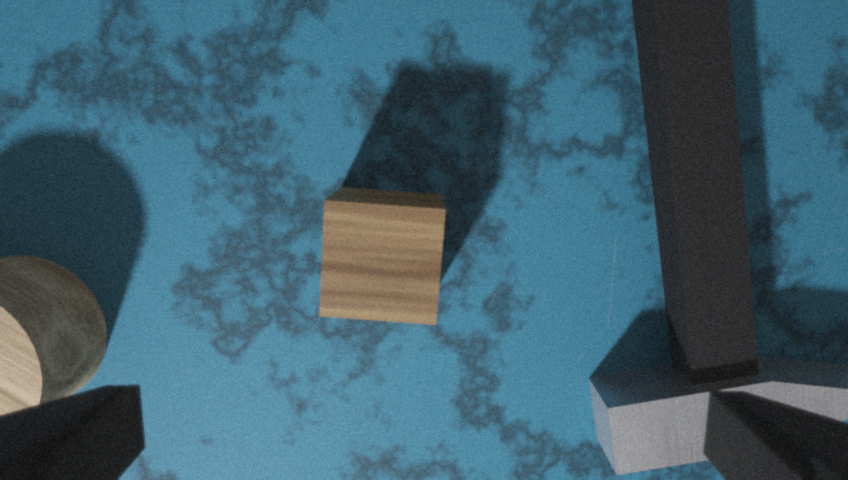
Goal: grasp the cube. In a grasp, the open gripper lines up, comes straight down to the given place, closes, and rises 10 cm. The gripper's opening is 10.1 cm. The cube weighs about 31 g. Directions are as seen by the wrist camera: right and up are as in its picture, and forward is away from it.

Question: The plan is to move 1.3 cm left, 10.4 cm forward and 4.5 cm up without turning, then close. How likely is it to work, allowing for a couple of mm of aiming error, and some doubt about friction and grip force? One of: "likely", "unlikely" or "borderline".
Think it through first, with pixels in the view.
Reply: Open fingertips: (240, 200) and (531, 203)
Their height above the table: 1.2 cm
Way in: clear.
The fingers overlap it by 2.6 cm from their tips.
Width at the pads: 3.7 cm
Once gripped, the pads press on it head-on.
Weight: about 31 g
Center of mass: (385, 251), 1.7 cm horizontally from the middle of where it's gripped
The pads can hold that.
Answer: likely
